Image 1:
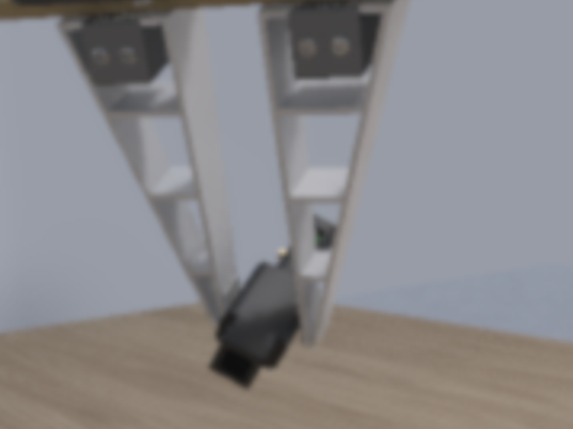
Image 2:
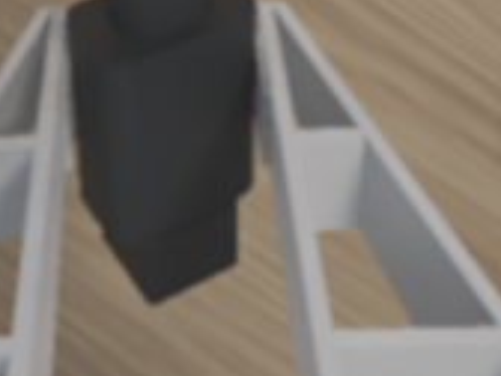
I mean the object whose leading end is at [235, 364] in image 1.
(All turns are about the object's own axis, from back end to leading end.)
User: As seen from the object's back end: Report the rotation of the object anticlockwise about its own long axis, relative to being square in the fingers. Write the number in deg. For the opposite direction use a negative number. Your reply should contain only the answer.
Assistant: 29

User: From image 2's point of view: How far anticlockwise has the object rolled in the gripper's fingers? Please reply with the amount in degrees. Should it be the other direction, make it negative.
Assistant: 29

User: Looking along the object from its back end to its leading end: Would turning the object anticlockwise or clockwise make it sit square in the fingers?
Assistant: clockwise
